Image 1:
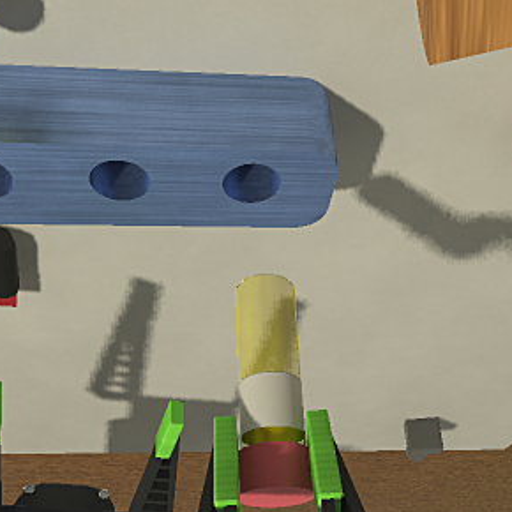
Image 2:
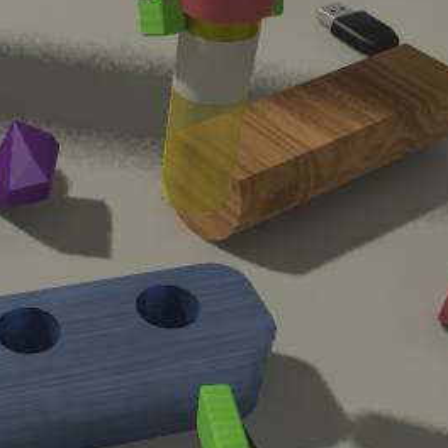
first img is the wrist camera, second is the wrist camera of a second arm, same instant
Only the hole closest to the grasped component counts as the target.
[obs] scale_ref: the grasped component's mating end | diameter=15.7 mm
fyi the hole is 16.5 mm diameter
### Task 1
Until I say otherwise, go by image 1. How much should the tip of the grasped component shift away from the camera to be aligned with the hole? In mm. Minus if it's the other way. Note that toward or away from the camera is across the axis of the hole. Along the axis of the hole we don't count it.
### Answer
-0.6

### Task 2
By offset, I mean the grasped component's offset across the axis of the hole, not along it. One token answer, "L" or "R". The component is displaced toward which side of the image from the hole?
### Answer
R

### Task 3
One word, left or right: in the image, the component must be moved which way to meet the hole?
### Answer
left

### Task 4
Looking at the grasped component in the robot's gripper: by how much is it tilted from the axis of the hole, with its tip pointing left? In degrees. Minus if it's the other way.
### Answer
-1
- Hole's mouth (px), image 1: [251, 183]
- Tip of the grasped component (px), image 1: [264, 287]
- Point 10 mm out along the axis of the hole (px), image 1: [253, 212]
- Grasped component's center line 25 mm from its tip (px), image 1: [269, 373]
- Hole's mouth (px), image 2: [168, 306]
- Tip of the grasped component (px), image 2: [193, 196]
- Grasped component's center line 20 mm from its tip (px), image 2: [205, 120]
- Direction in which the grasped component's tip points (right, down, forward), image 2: [-0.01, 0.67, 0.74]
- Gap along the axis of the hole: 34.0 mm
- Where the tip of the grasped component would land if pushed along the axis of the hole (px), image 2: [174, 306]
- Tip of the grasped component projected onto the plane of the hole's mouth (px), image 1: [257, 184]
